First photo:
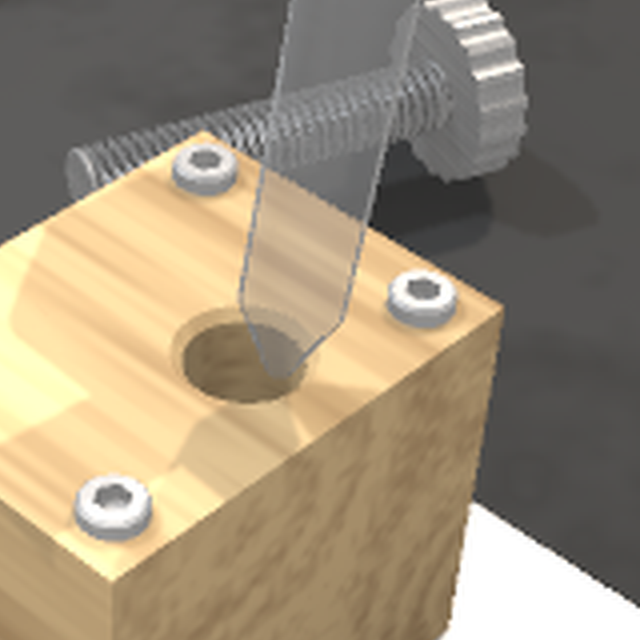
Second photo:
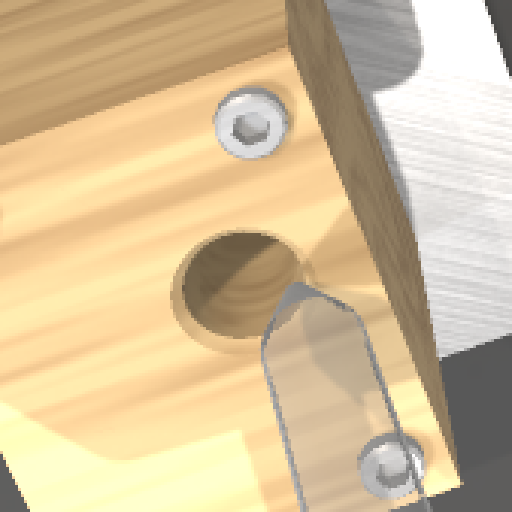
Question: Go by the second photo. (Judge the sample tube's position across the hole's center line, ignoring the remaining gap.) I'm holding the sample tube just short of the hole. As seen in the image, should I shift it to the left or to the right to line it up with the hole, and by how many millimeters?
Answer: To the left, 5 mm
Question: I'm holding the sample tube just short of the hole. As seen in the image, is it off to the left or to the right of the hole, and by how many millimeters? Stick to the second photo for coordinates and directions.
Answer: To the right, 5 mm
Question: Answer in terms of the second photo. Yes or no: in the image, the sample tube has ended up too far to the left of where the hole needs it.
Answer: No
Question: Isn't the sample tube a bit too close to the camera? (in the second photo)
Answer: Yes
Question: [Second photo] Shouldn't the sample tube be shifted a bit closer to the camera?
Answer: No
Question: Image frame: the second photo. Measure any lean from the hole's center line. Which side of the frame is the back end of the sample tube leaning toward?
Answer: Right
